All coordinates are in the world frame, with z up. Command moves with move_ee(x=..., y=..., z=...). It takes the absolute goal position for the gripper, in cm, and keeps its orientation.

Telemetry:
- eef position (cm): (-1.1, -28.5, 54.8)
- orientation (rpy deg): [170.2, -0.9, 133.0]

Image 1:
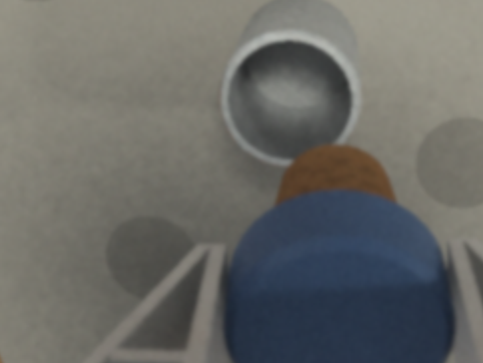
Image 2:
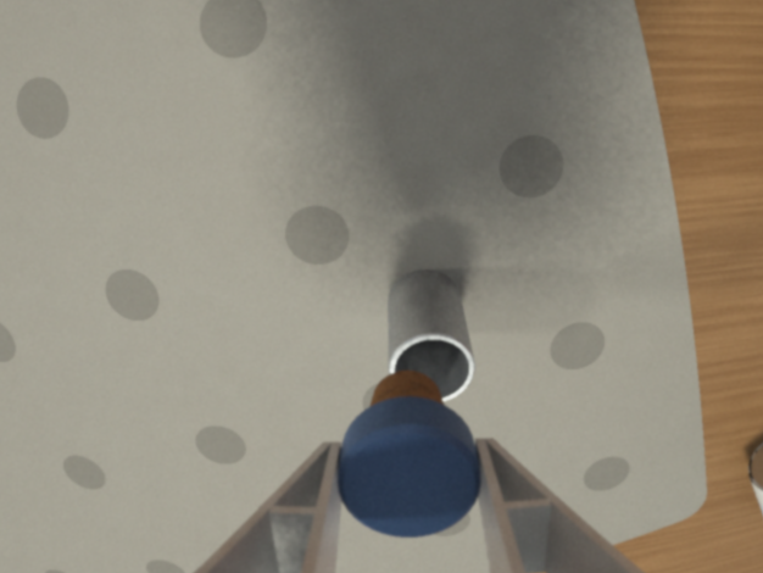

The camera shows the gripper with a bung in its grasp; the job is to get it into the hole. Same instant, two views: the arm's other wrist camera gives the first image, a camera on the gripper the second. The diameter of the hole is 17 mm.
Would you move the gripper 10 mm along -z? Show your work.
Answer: Now at (-1.1, -28.5, 54.8)
Move by (0.0, 0.0, -1.0)
x: -1.1 + 0.0 = -1.1
y: -28.5 + 0.0 = -28.5
z: 54.8 - 1.0 = 53.8
So: move_ee(x=-1.1, y=-28.5, z=53.8)
